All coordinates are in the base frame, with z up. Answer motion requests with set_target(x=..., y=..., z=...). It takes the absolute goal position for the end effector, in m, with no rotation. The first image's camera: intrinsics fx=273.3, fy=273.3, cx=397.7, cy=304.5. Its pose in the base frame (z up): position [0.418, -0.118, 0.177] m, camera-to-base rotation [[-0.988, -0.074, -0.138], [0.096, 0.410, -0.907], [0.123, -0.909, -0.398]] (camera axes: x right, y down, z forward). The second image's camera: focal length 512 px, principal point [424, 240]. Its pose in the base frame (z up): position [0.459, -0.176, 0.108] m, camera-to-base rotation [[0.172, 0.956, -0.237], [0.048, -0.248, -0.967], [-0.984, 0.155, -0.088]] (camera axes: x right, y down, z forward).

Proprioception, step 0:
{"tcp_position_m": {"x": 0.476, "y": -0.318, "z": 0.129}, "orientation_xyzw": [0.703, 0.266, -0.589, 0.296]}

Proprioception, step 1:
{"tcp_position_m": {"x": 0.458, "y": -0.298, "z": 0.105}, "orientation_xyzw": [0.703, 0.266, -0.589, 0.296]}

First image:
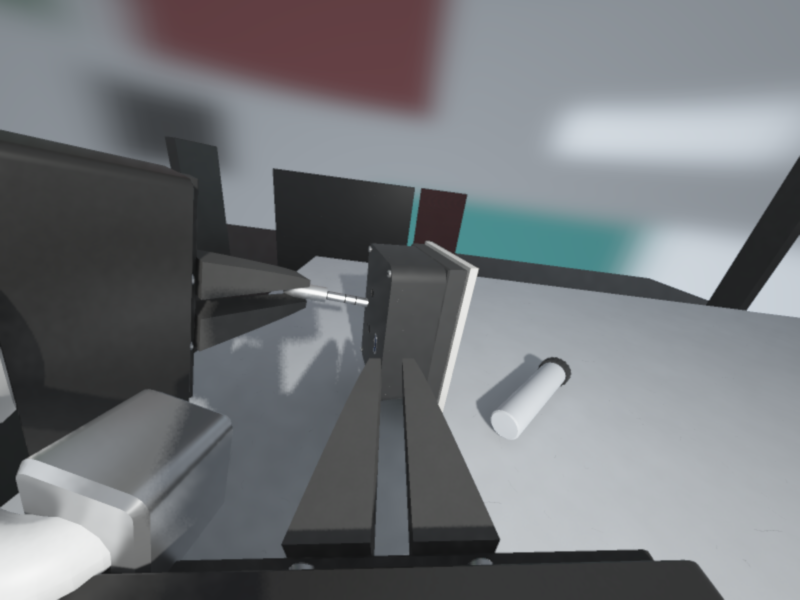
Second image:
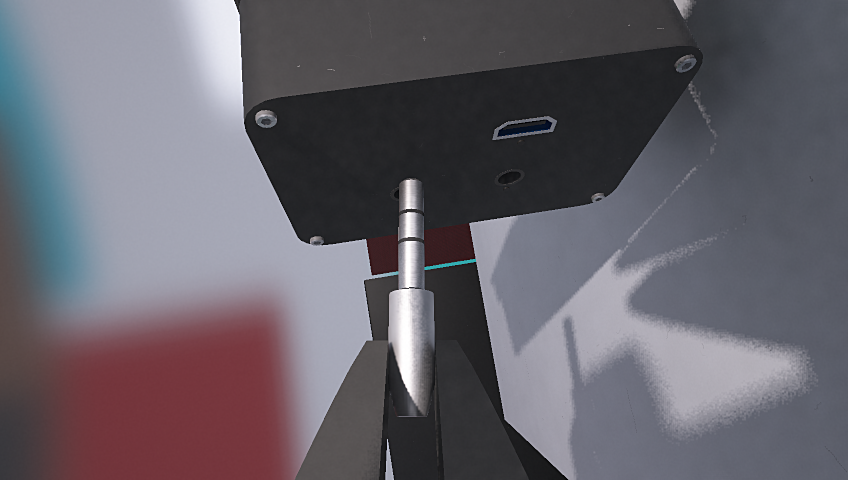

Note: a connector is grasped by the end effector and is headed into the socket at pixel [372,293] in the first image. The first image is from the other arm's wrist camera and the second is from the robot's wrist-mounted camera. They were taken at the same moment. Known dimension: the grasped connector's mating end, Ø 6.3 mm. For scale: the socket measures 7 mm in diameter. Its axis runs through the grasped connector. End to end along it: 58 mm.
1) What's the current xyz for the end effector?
{"x": 0.458, "y": -0.298, "z": 0.105}
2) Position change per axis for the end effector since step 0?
{"x": -0.018, "y": 0.020, "z": -0.024}
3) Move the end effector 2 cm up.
set_target(x=0.458, y=-0.298, z=0.125)
